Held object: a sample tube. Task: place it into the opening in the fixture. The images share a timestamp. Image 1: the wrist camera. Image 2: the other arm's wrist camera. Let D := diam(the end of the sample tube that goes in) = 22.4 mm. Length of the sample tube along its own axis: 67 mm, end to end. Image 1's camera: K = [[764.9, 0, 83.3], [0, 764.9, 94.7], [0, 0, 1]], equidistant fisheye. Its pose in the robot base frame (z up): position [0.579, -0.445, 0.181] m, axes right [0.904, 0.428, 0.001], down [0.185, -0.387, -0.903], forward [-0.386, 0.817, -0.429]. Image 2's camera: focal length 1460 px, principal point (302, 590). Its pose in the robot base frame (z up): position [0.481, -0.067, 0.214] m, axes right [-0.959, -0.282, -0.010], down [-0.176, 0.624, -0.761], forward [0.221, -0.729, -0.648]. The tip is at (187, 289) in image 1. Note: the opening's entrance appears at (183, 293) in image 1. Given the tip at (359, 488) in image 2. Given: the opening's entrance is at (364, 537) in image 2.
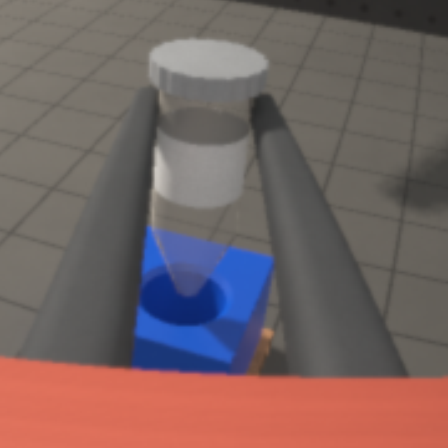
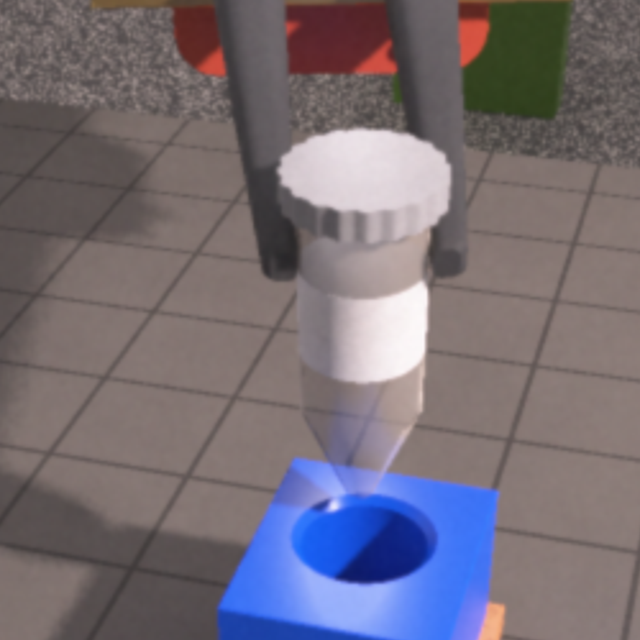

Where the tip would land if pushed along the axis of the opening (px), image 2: (358, 516)
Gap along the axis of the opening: 7 mm
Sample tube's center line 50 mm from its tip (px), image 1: (203, 123)
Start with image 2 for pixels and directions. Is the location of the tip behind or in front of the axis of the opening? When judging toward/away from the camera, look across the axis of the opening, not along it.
Behind
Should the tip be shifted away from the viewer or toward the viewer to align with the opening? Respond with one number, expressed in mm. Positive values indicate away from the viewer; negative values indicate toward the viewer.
-7
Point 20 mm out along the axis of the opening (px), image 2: (366, 451)
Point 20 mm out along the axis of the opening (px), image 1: (189, 236)
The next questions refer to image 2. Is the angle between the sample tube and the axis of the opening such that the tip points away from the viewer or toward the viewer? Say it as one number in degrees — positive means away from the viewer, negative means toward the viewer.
3.2
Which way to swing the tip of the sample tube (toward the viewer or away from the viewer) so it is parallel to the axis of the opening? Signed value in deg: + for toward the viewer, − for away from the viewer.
3.2
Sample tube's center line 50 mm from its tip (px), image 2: (362, 260)
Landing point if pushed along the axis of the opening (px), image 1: (185, 308)
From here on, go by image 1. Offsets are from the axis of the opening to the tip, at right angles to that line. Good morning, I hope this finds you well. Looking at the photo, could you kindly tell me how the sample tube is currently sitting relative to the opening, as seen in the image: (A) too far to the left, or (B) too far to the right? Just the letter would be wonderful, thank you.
B
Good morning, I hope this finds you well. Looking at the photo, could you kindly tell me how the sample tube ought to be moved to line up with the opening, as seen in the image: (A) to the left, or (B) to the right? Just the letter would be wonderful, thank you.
A
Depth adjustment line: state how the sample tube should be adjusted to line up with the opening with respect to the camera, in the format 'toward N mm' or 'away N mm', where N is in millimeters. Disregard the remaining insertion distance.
away 7 mm
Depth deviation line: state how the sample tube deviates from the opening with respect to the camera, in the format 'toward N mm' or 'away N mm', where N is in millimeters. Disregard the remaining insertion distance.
toward 7 mm
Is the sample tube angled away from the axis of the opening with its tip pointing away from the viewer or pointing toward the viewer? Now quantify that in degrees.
Toward, 3.1 deg
